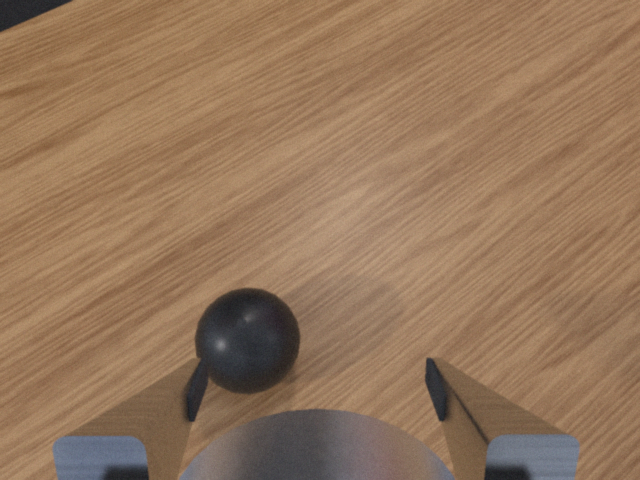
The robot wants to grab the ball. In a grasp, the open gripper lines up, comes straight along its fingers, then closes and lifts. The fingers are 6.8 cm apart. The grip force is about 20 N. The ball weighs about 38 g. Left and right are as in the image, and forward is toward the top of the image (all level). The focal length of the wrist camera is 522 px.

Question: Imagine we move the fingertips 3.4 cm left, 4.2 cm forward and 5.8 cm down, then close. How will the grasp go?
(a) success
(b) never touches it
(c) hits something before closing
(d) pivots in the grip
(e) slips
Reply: e

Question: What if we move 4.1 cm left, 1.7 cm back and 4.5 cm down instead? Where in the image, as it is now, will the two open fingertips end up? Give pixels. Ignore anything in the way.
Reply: (116, 443) and (298, 443)

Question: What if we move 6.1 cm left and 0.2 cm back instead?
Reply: (10, 375) and (229, 374)

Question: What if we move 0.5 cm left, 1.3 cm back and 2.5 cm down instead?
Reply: (201, 425) and (400, 424)
